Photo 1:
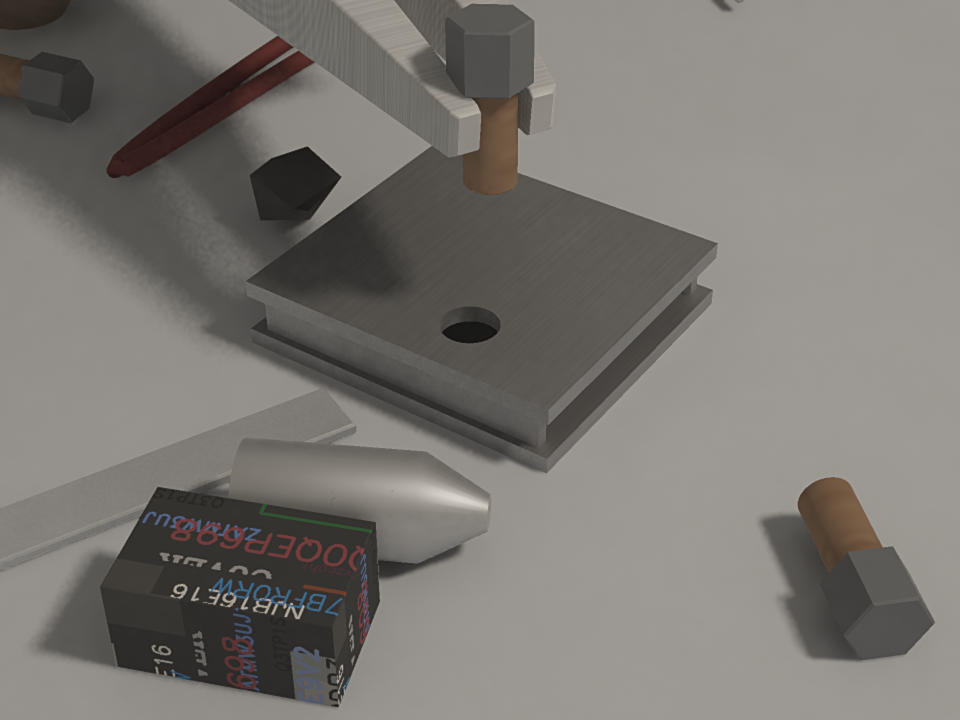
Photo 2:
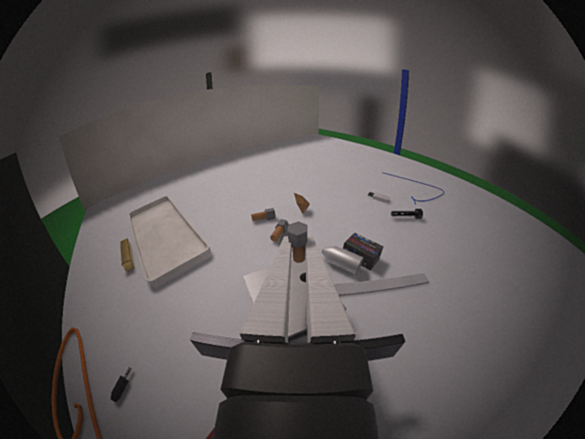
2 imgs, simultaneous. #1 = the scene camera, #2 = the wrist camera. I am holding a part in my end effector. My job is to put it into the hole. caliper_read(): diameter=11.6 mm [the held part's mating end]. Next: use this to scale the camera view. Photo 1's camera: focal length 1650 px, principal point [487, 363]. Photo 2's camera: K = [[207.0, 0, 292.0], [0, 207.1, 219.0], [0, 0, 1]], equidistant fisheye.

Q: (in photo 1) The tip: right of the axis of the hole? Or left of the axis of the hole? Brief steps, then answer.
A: Tip at [490, 183], hole at [469, 324]
Gap along the axis ≈ 31.9 mm
Pushed straight in, it lands at [490, 305]
Its miss has a component of 20.4 px right
Scale that way ≈ 4.5 px/mm
Offset = 20.4 / 4.5 = 4.5 mm
So: right
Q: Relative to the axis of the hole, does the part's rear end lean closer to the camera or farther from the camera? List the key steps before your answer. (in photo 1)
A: If it were straight, the part would be seen about 58° from end-on
It's seen about 63° from end-on
Its rear end leans 63 - 58 = 5° farther from the camera, so its tip points closer to the camera
So: farther
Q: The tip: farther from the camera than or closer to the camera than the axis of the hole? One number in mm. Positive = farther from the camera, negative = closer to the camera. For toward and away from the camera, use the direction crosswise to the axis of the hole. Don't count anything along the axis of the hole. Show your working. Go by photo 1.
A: Photo 1: tip at [490, 183], hole at [469, 324]
Photo 2: tip at [299, 258], hole at [306, 277]
Let g be the gap along the axis, d the offset away from photo 1's camera, and s the offset to the right in photo 1
s ≈ 4.5 mm
In photo 1 it looks 29.8 mm out along the axis: 0.8 g + 0.6 d = 29.8
In photo 2 it looks 16.9 mm out along the axis: 0.64 g - 0.7 d + 0.33 s = 16.9
Solving: g = 31.9 mm, d = 7.1 mm
So: 7.1
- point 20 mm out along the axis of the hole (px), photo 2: [306, 264]
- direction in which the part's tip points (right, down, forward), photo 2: [0.05, 0.78, 0.62]
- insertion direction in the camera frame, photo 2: [0.02, 0.83, 0.56]
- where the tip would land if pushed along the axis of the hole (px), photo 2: [298, 280]
